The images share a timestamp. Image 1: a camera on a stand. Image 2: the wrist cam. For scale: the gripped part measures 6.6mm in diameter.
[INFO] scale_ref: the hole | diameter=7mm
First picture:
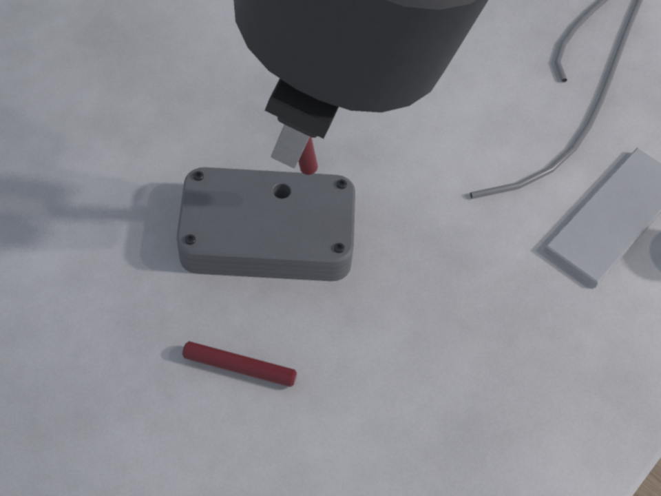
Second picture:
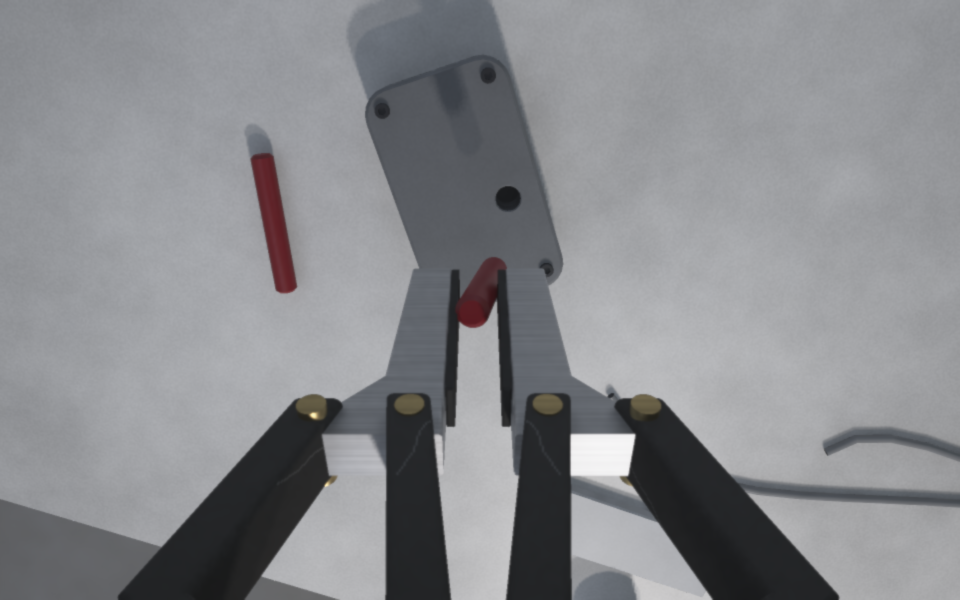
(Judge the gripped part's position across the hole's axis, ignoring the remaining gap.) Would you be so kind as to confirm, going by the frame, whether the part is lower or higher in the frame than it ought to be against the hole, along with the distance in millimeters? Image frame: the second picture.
Lower, 12 mm

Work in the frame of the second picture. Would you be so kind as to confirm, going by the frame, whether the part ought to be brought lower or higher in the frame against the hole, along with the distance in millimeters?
Higher, 12 mm

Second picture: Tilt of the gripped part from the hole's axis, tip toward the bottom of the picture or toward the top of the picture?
Down

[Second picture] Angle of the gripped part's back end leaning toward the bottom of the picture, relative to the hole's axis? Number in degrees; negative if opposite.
-7
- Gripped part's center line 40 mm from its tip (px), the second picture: (473, 309)
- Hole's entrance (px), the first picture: (281, 190)
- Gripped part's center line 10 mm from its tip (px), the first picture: (305, 153)
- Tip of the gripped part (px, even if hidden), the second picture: (494, 269)
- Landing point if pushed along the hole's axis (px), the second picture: (492, 240)
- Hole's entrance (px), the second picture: (508, 198)

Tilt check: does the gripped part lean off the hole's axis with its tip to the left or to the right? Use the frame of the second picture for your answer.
Right

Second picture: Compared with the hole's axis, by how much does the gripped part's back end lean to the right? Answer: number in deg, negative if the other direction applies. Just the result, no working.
-7
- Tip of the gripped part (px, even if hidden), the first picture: (309, 168)

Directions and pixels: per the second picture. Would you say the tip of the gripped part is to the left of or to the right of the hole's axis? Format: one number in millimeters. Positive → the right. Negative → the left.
-4

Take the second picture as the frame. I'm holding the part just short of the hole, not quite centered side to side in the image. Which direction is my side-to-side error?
Leftward.
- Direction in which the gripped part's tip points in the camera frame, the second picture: [0.12, -0.23, 0.97]
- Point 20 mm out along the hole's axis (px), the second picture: (511, 215)
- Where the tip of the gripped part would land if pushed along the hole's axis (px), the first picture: (307, 209)
